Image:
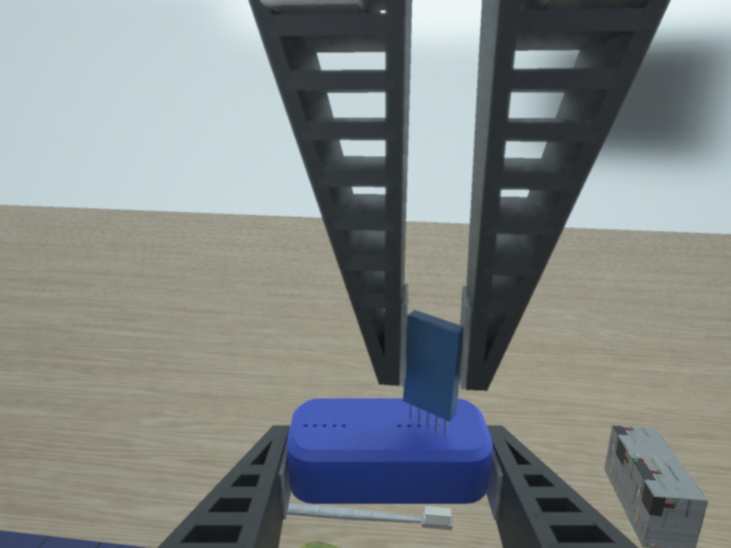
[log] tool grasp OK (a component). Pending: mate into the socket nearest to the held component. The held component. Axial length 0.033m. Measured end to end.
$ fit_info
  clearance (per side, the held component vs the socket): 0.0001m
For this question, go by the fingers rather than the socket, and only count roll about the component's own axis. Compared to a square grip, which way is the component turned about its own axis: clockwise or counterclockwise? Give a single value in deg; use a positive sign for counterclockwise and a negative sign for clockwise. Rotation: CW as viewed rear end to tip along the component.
-28

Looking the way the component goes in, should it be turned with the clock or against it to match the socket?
Against it

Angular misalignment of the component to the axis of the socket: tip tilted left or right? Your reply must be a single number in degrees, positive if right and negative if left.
-1

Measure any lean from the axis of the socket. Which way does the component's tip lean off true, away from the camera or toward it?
Away

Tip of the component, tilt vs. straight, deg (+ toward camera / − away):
-5°
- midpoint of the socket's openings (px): x=418, y=425
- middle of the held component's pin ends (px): x=427, y=426
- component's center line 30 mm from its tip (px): x=434, y=331
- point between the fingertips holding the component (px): x=432, y=373
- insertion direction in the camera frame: [0.00, 0.92, 0.38]

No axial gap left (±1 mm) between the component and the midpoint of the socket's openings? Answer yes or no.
yes
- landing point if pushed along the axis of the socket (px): x=427, y=427
